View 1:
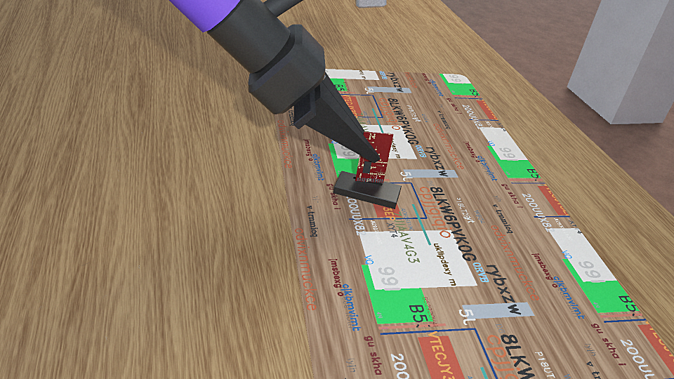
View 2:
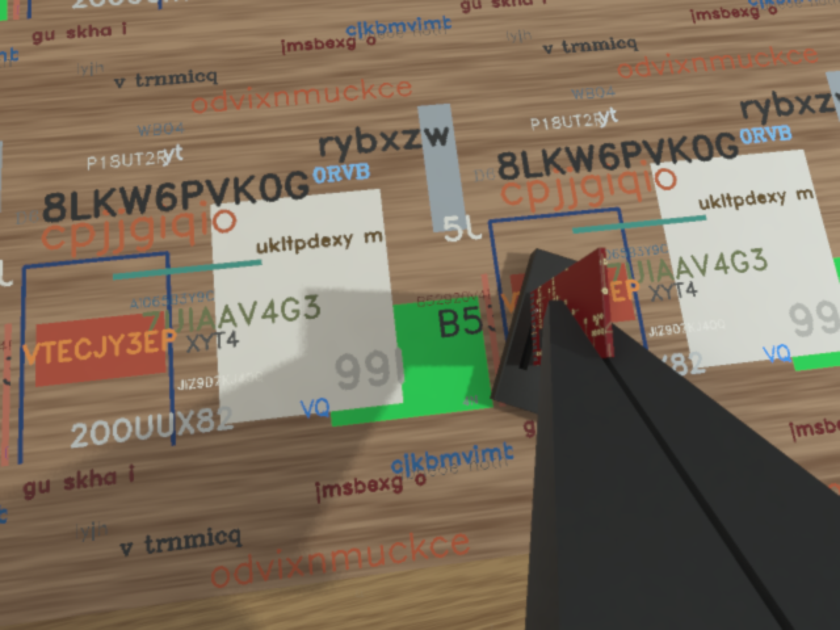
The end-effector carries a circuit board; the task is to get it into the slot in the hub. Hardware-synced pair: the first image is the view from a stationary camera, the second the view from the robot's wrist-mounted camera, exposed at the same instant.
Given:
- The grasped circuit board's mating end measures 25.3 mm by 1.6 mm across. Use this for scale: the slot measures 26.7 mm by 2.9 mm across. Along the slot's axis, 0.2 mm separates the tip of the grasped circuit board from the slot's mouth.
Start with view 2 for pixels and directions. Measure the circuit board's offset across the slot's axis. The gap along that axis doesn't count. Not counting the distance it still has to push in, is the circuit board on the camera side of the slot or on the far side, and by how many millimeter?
On the far side, 0.9 mm.

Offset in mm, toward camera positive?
-0.9 mm

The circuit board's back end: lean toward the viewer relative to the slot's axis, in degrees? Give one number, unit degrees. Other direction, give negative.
0

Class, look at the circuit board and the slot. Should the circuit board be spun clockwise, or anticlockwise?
clockwise

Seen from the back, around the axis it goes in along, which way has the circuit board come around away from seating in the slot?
Counterclockwise
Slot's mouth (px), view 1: (367, 181)
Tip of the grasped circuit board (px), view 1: (369, 181)
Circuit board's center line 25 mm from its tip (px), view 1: (373, 158)
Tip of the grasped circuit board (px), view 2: (534, 328)
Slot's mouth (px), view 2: (532, 332)
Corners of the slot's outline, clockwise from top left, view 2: (538, 295), (546, 297), (526, 370), (518, 368)
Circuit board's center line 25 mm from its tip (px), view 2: (562, 318)
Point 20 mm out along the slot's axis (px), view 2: (554, 325)
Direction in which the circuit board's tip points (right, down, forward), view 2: [-0.03, 0.15, 0.99]
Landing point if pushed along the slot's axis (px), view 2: (533, 328)
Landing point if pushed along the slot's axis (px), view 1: (369, 181)

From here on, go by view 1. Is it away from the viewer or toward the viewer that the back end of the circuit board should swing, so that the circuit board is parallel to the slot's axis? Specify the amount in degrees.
0°
